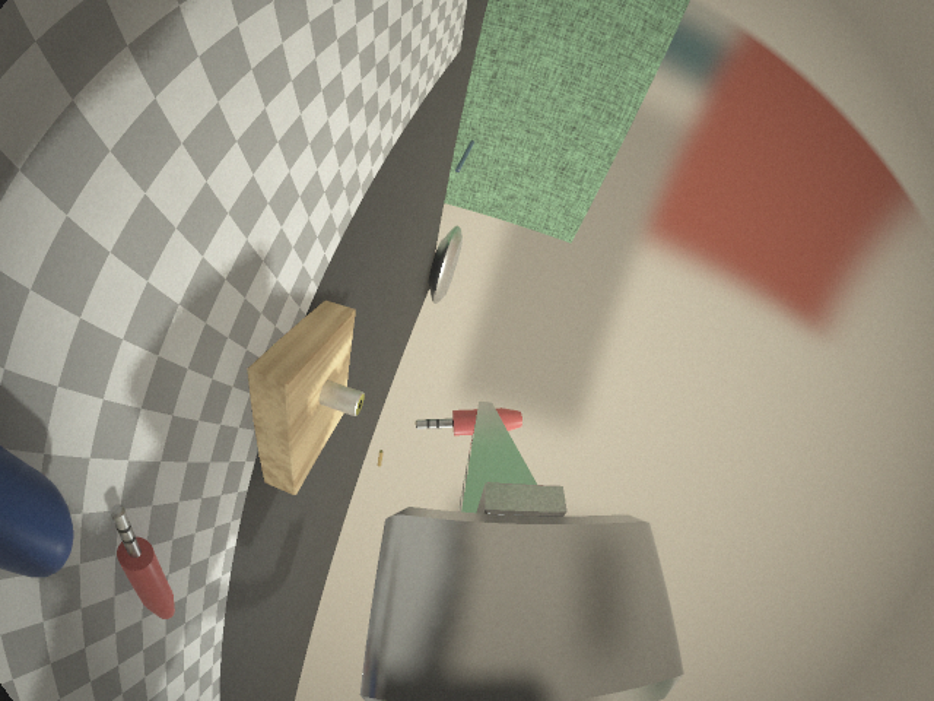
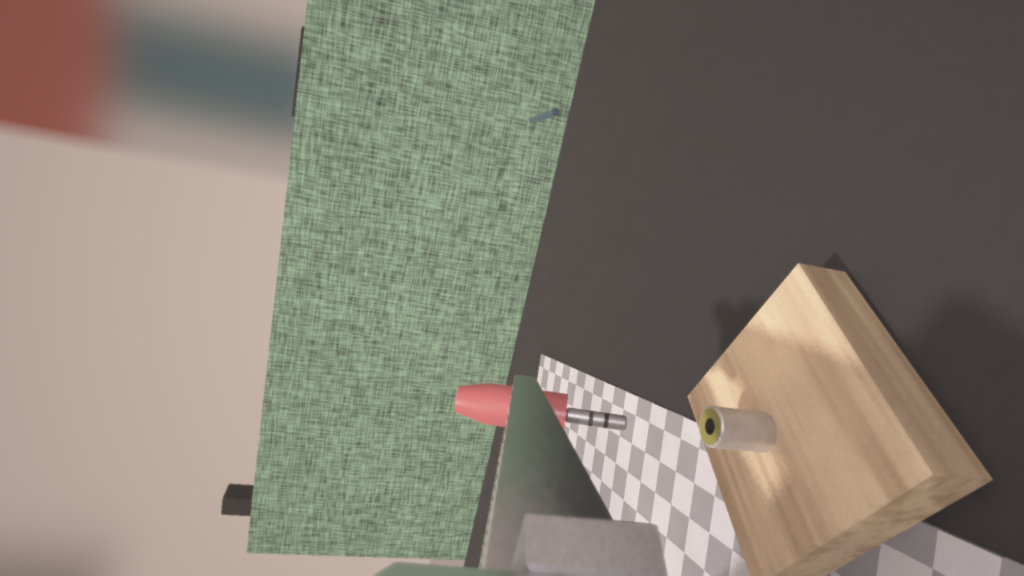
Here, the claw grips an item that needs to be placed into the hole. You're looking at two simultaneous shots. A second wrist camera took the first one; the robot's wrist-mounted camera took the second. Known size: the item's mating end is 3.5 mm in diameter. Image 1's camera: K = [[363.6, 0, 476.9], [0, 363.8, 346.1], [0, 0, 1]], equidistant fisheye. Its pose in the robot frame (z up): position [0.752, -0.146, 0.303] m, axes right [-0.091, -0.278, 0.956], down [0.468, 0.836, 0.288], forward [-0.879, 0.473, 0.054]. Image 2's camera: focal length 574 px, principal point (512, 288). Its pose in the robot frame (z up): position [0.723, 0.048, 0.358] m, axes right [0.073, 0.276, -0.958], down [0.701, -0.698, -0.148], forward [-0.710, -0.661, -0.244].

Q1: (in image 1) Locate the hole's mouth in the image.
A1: (360, 404)
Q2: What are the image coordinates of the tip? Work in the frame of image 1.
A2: (415, 424)
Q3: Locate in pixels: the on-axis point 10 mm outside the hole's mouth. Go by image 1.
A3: (384, 412)
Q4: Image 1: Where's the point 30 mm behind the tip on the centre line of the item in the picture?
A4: (496, 420)
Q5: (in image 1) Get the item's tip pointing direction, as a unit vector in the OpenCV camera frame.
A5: [-0.99, 0.03, -0.13]
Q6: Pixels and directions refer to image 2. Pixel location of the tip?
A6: (626, 423)
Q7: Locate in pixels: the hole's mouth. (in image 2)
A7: (709, 426)
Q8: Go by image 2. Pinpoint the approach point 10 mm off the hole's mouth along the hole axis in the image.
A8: (672, 422)
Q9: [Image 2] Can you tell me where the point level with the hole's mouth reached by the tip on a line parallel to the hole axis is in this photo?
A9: (711, 431)
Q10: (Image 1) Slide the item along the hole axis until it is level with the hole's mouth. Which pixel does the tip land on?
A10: (358, 406)
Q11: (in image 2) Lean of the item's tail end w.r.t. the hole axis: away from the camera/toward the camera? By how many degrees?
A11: away, 19°
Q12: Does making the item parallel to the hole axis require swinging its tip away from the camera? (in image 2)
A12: yes
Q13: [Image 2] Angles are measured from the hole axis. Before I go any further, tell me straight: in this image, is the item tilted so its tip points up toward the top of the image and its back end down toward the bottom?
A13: No
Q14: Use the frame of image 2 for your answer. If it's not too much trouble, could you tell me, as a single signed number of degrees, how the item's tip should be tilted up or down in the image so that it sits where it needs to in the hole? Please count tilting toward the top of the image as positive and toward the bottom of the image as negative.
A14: +2°
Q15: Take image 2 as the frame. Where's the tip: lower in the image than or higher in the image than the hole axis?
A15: lower
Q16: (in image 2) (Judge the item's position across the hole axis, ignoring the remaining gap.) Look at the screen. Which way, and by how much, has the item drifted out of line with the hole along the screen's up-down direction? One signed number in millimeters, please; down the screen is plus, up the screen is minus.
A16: +1 mm
